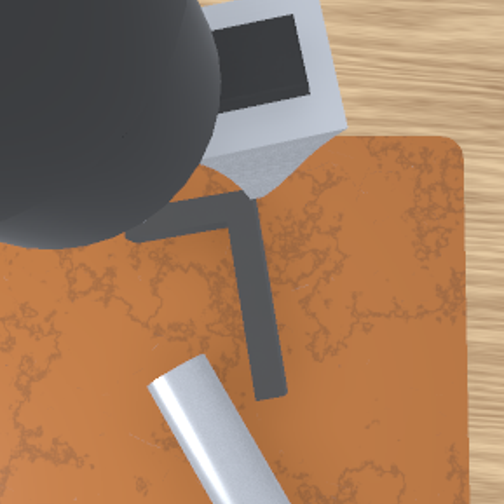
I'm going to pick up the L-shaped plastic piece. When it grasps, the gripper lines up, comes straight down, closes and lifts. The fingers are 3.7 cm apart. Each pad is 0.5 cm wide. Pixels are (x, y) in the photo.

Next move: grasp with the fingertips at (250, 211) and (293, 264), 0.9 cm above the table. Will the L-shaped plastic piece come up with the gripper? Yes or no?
No
